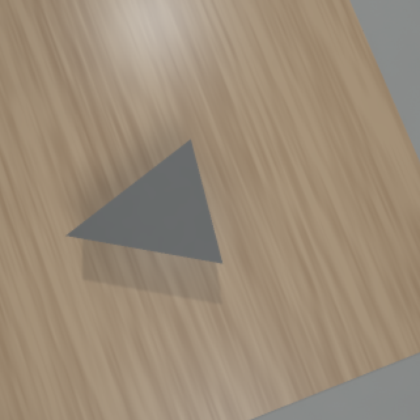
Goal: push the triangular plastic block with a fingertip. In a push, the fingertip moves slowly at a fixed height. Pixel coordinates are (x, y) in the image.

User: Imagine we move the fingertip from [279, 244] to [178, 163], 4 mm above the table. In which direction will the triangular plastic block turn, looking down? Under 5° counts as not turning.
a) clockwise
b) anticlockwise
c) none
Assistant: b
